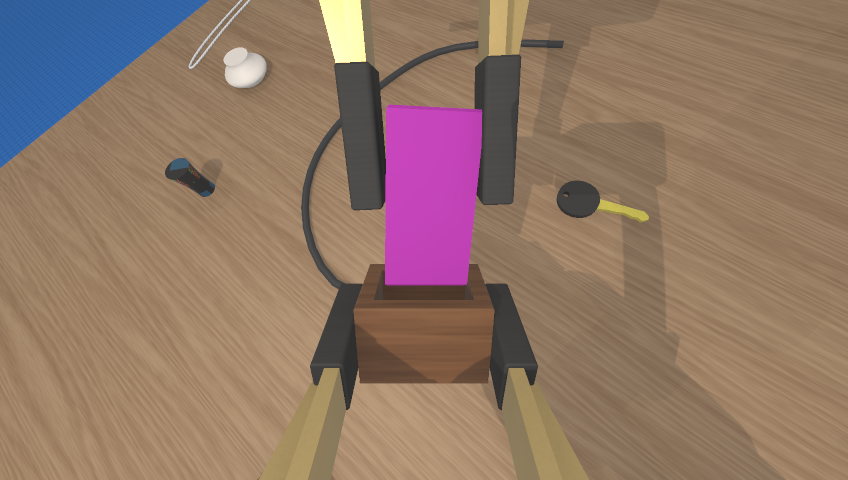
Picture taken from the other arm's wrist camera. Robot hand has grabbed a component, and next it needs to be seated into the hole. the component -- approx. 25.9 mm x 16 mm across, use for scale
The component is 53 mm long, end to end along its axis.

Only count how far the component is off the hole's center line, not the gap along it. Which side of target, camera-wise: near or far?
Near.

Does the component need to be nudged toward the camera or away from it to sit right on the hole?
Away from it

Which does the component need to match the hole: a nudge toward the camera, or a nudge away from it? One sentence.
It needs a nudge away from the camera.

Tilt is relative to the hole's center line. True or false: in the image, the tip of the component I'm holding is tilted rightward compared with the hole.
False

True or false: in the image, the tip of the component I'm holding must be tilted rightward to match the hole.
True

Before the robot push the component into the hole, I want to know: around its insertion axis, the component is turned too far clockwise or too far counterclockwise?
Too far counterclockwise

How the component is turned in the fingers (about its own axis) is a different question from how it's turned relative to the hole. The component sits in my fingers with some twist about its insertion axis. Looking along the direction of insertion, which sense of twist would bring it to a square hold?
Clockwise

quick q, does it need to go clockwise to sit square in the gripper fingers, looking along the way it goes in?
yes

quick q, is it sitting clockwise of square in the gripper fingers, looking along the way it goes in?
no
